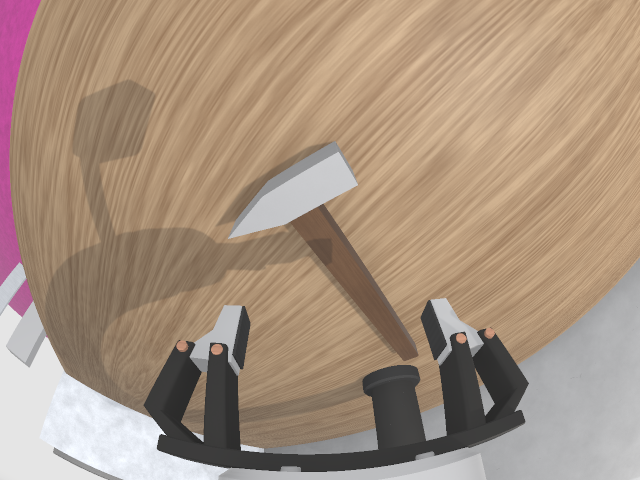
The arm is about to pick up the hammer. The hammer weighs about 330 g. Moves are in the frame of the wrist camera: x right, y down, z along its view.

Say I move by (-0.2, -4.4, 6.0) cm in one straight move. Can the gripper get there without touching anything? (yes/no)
no

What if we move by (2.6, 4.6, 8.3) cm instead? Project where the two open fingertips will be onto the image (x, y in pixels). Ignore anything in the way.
(312, 341) and (410, 335)

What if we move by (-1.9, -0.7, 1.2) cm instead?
(217, 292) and (378, 291)

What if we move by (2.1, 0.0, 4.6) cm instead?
(302, 294) and (426, 289)

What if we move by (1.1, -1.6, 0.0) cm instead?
(272, 280) and (447, 274)
